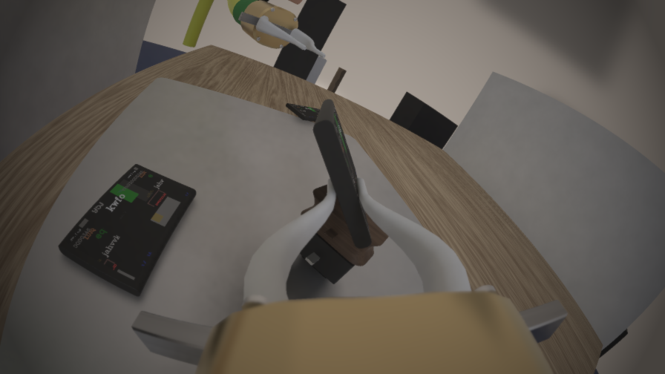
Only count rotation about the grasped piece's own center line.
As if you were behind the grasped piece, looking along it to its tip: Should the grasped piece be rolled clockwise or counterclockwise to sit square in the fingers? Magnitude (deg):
18.5 degrees clockwise
